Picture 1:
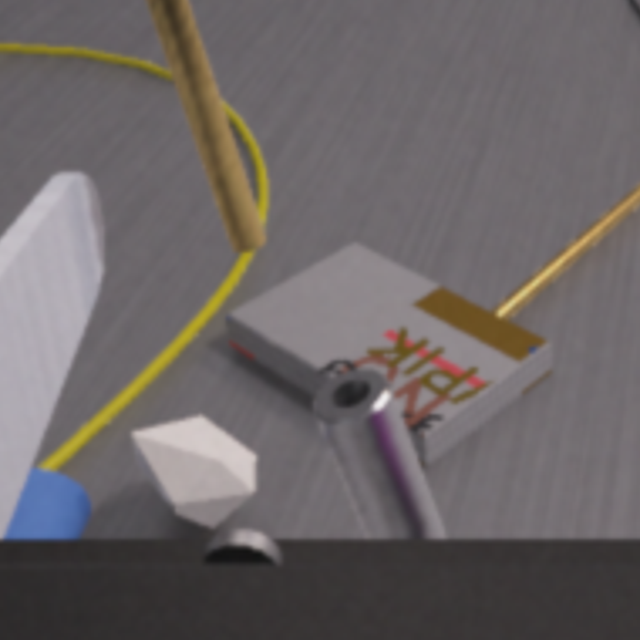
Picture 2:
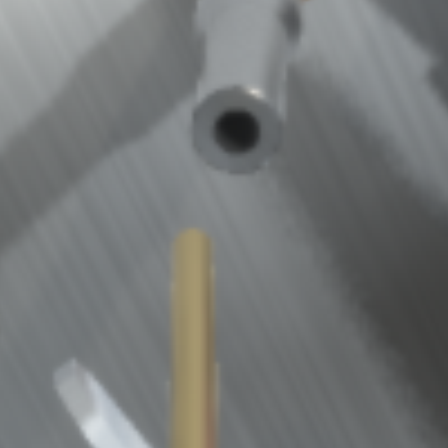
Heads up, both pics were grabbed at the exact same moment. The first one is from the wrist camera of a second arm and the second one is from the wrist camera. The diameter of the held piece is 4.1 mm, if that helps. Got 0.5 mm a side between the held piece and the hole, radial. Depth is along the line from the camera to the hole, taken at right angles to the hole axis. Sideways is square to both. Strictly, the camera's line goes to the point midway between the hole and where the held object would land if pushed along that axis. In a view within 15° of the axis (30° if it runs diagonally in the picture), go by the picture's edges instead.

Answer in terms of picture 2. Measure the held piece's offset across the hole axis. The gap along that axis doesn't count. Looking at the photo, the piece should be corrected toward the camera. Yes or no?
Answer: Yes
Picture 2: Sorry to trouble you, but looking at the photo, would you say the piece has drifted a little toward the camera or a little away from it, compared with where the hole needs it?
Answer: away
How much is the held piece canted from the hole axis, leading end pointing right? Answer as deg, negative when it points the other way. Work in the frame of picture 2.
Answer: -2.9
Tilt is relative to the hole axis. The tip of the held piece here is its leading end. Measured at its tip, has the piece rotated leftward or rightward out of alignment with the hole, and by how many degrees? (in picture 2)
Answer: Leftward, 2.9°
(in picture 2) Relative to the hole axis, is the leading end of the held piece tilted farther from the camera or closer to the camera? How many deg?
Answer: farther, 1.9 degrees
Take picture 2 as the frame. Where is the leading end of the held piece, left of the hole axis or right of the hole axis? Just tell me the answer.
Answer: left
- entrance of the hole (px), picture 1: (350, 393)
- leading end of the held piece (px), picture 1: (248, 242)
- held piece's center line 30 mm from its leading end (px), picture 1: (170, 9)
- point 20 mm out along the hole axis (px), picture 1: (301, 267)
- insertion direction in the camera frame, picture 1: [0.23, 0.84, 0.49]
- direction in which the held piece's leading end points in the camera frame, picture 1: [0.17, 0.85, 0.50]
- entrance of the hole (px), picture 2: (236, 131)
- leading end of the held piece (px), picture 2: (192, 248)
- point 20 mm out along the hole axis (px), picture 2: (229, 199)
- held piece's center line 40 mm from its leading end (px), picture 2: (192, 421)
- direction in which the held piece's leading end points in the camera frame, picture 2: [0.00, -0.48, 0.88]
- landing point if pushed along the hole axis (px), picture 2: (205, 159)
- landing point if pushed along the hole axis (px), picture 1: (314, 403)
